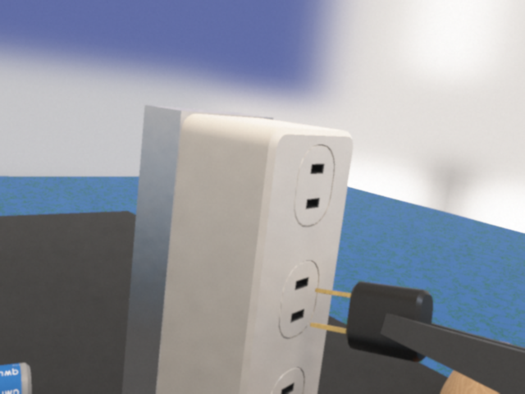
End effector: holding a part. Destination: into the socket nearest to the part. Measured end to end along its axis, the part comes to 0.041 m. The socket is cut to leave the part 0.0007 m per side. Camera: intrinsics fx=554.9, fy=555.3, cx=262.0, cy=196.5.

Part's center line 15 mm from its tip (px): [352, 314]
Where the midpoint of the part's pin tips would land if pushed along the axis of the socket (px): [304, 303]
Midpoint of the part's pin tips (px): [316, 307]
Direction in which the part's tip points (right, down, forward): [-0.83, -0.04, 0.56]
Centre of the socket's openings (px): [299, 299]
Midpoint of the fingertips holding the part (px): [397, 324]
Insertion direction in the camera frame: [-0.77, -0.20, 0.60]
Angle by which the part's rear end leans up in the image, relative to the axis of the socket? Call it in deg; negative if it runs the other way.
10
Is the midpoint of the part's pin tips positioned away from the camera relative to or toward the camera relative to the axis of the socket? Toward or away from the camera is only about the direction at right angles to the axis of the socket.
Away
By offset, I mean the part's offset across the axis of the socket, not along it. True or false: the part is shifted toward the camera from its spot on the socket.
False
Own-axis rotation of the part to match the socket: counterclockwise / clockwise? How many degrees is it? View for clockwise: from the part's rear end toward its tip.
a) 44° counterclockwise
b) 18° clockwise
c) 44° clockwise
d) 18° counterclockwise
d
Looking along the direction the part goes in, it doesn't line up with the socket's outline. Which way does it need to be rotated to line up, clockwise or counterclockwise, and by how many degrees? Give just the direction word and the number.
counterclockwise 18
